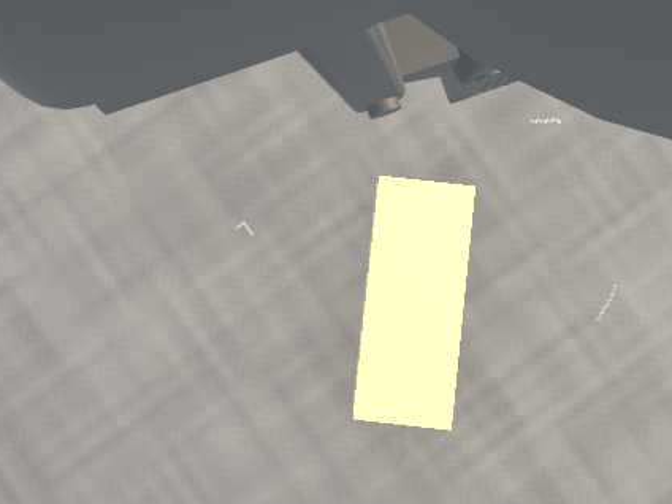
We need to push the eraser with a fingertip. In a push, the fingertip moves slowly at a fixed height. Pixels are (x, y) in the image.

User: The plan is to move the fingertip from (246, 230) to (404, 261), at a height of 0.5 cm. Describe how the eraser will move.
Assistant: It slides, and turns clockwise by about 30° (seen from above).
